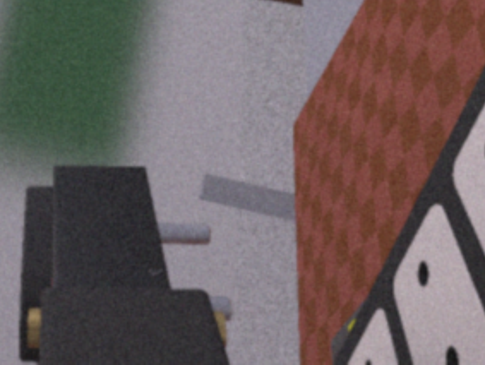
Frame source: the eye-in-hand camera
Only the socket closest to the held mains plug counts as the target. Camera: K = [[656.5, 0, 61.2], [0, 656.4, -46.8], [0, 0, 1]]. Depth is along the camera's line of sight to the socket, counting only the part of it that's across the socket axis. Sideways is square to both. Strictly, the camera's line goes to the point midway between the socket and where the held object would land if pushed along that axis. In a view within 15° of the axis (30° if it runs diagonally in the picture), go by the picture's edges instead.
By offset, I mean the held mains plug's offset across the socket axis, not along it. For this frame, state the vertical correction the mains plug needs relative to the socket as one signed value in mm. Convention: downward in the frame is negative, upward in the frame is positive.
+1.3 mm

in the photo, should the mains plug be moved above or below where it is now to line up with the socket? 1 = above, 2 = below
1

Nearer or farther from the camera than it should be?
farther

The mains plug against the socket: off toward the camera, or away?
away

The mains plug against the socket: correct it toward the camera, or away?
toward the camera

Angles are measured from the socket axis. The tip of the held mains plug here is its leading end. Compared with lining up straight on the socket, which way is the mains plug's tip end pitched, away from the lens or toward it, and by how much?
Away from the lens, 4°

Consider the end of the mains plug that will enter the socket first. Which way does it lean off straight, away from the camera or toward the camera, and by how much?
Away from the camera, 4°

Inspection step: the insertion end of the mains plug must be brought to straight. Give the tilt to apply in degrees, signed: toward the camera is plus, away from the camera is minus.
4°

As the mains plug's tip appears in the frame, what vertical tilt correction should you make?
Tip tilted down

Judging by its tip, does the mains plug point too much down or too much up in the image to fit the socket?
up
